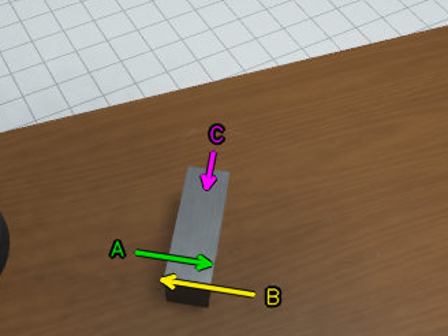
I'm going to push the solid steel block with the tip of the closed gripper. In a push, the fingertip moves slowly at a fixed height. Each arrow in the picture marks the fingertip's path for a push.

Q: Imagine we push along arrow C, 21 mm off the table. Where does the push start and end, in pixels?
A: From (213, 153) to (206, 187)

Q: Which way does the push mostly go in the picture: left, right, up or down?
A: down

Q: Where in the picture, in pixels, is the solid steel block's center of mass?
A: (198, 236)

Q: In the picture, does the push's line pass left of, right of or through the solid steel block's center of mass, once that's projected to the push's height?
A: Through it

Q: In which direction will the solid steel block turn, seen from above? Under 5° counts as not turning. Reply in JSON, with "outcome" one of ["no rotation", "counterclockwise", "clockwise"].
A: {"outcome": "no rotation"}
